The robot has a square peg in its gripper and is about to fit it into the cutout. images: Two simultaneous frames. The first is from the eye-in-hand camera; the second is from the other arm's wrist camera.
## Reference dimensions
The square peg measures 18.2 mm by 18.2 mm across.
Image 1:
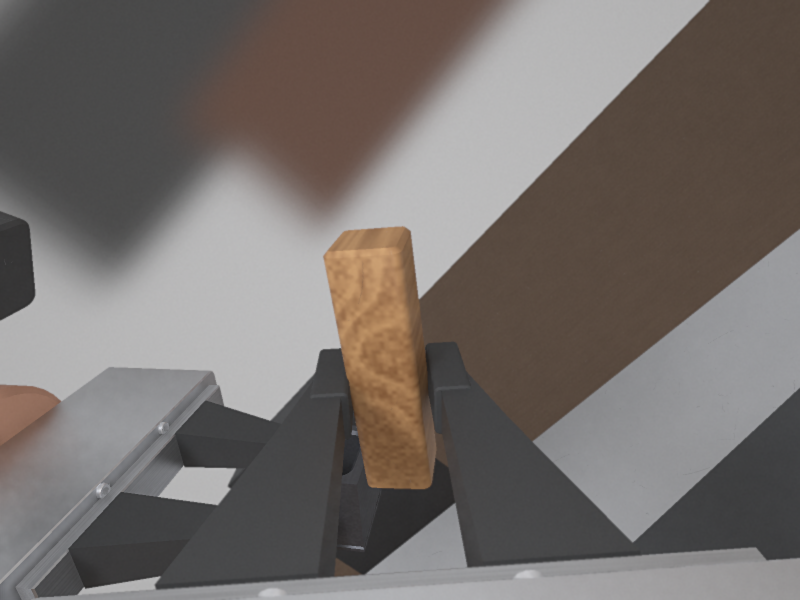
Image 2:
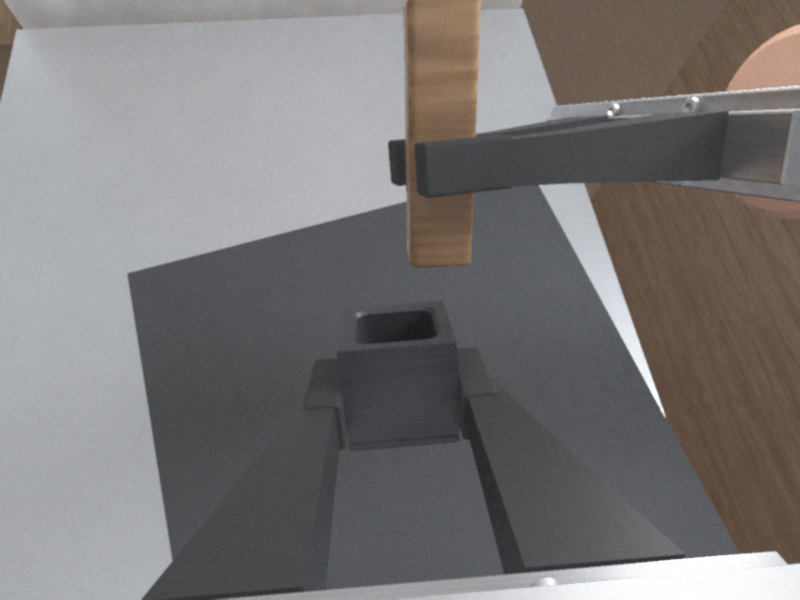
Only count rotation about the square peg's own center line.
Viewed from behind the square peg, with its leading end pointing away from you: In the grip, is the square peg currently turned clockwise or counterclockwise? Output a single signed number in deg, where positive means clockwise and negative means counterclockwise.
12
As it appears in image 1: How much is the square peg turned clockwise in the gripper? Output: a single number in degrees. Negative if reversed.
12
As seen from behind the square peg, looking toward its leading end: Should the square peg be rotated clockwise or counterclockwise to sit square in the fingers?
Counterclockwise
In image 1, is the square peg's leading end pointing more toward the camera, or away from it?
Away
